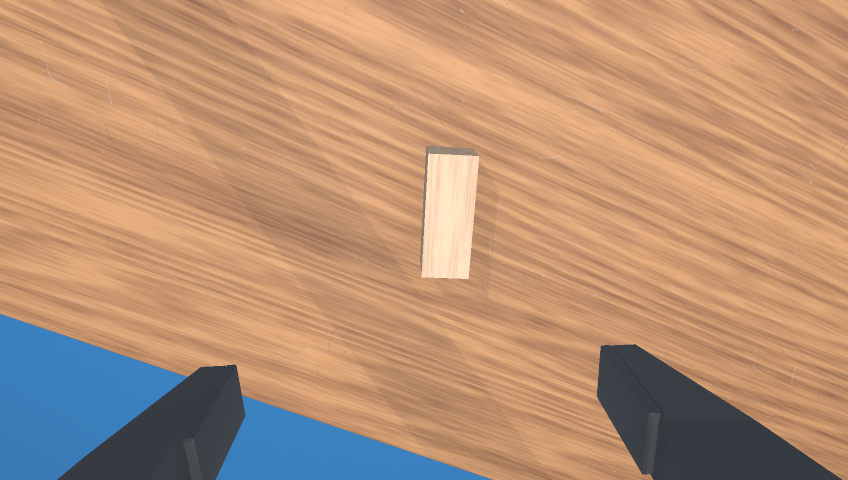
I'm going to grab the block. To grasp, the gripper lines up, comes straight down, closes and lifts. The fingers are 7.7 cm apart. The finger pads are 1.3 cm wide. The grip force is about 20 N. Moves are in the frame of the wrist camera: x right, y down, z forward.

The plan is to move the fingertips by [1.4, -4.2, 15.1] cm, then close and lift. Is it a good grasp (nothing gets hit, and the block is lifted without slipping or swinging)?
Yes
